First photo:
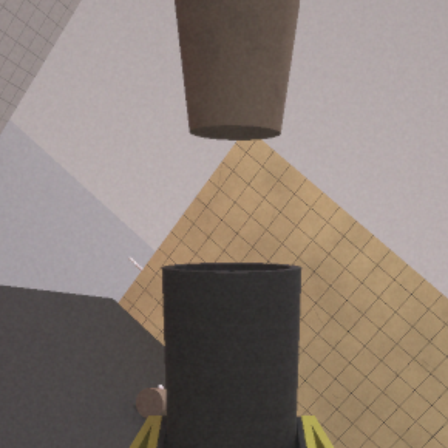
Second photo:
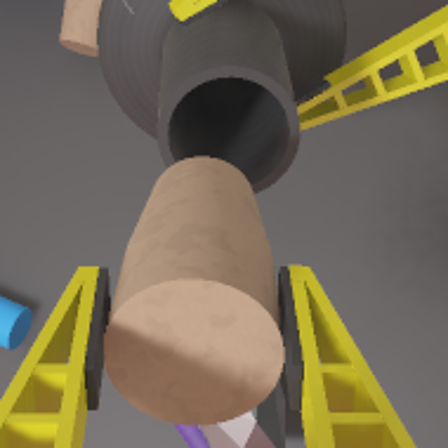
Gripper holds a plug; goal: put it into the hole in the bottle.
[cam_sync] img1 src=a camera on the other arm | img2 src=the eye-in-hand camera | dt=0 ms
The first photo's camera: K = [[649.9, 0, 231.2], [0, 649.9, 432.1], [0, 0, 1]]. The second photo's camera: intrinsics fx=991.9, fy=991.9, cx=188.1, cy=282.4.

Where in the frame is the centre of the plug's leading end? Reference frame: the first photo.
(235, 133)
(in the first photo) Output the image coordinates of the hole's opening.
(231, 266)
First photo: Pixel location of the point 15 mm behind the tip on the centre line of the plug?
(236, 30)
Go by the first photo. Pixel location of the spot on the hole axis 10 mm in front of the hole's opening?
(231, 204)
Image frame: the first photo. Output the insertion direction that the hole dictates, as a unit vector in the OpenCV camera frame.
[0.00, 0.95, 0.31]
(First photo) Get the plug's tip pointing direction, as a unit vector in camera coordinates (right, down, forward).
[-0.02, 0.96, 0.28]
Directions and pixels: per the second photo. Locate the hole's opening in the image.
(228, 135)
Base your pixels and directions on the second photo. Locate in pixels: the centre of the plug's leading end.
(202, 203)
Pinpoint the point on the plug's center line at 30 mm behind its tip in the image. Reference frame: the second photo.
(195, 319)
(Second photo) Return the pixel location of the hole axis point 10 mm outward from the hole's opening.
(230, 161)
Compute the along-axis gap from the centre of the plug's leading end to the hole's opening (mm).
21.2 mm
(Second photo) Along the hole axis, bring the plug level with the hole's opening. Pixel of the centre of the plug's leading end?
(201, 144)
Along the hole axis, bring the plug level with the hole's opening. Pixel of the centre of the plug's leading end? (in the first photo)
(234, 265)
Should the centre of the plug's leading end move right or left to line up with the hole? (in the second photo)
Right
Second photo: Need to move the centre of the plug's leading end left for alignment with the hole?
No
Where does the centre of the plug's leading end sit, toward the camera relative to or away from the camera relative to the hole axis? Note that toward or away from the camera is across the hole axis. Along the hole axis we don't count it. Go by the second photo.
Away
